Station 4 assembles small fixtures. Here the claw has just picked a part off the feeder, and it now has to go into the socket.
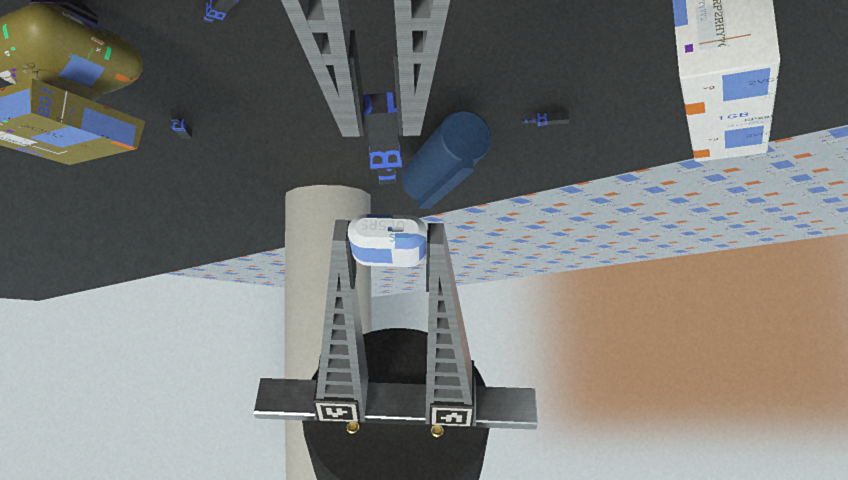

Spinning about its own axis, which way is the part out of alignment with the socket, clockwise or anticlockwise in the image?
It's out anticlockwise.
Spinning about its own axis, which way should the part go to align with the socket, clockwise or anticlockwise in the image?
It should go clockwise.
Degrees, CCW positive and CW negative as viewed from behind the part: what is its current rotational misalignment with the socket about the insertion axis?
7.3°
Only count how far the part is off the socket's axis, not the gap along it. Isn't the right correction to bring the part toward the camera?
Yes
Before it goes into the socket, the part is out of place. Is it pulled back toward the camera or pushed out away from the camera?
Pushed out
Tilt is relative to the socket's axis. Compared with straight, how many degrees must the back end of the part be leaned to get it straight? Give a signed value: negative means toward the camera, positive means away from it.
-8.4°
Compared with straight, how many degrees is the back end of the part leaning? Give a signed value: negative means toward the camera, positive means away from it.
+8.4°
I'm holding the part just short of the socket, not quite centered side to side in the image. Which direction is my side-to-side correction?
Rightward.
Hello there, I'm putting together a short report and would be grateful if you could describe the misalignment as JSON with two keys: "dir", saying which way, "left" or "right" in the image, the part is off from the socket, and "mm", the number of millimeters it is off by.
{"dir": "left", "mm": 1}
